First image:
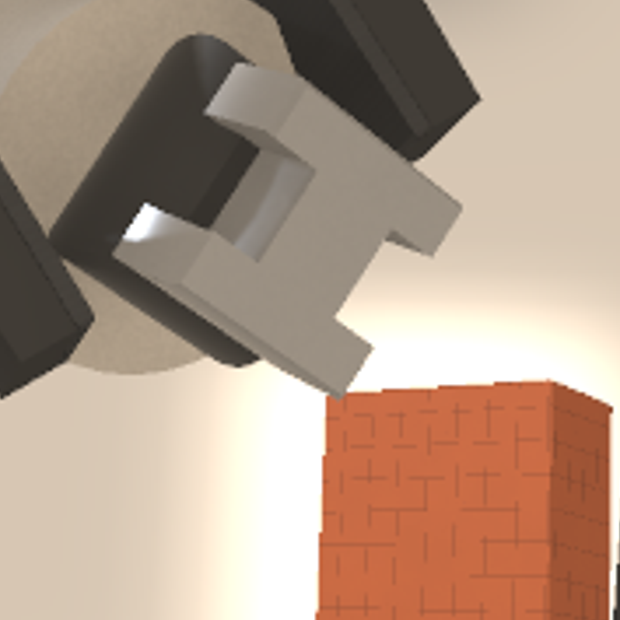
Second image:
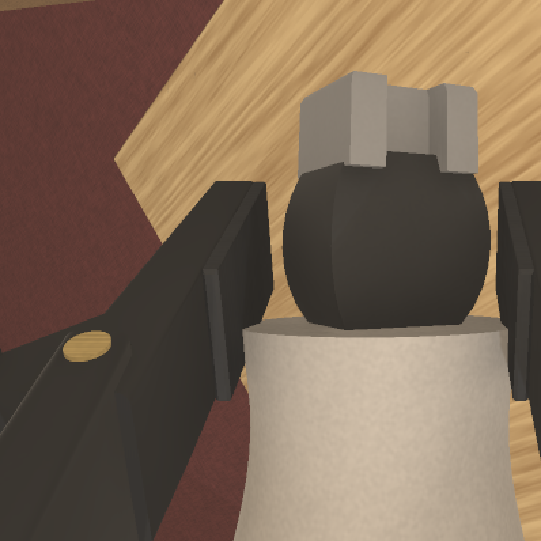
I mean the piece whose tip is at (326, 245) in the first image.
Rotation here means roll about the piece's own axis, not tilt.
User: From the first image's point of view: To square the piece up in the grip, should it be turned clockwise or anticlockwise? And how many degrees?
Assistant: clockwise, 30°

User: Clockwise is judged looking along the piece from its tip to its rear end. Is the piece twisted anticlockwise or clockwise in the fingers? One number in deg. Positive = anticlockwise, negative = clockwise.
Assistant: 30

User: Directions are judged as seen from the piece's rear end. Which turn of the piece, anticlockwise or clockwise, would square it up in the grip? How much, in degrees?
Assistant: anticlockwise, 30°

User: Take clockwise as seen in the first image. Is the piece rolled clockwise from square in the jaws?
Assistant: no
